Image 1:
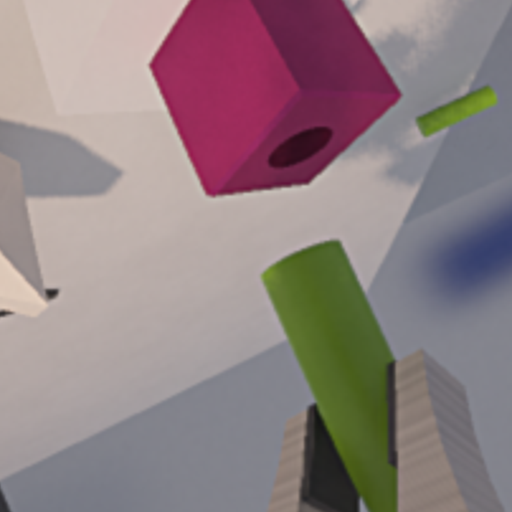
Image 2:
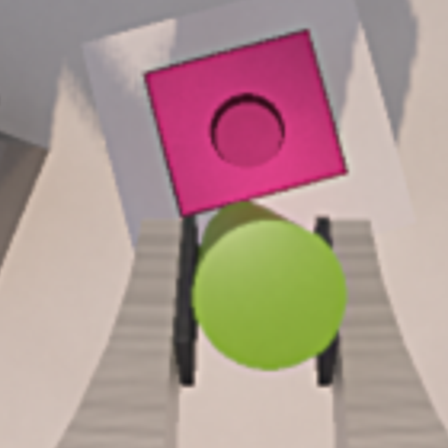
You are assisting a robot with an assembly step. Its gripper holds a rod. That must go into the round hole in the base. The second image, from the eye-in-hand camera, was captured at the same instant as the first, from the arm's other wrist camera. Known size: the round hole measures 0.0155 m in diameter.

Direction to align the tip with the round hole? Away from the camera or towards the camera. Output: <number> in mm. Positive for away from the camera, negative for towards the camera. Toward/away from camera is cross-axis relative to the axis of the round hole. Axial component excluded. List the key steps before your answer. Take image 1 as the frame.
Tip at (300, 260), round hole at (300, 147)
Gap along the axis ≈ 26.5 mm
Pushed straight in, it lands at (238, 136)
Its miss has a component of 39.0 px towards the camera
Scale that way ≈ 2.05 px/mm
Offset = 39.0 / 2.05 = 19.0 mm
Answer: 19.0
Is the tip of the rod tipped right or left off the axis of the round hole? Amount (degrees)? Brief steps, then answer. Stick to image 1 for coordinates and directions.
Tip at (300, 260)
30 mm back along its center line: (373, 419)
If it were straight, that would be at (381, 415)
The difference has a component of 9.1 px left
At about 5.94 px/mm, that's 9.1 / 5.94 = 1.5 mm
Its back end leans asin(1.5 / 30) = 3° that way, so its tip points right
Answer: Right, 3 degrees
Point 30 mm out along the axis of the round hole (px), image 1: (365, 269)
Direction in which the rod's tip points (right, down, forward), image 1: [-0.42, -0.90, 0.12]
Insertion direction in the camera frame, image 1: [-0.46, -0.87, 0.15]
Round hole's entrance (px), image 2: (247, 130)
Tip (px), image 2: (245, 245)
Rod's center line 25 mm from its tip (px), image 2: (253, 261)
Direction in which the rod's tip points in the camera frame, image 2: [-0.06, 0.10, 0.99]
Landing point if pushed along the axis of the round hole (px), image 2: (247, 234)
